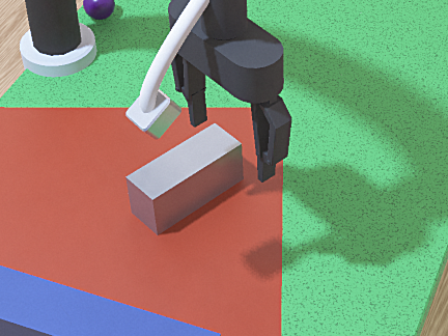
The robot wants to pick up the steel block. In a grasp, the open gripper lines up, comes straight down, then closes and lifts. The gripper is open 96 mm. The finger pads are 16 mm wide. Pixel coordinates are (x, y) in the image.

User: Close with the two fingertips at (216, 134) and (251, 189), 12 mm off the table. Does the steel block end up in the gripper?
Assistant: No.
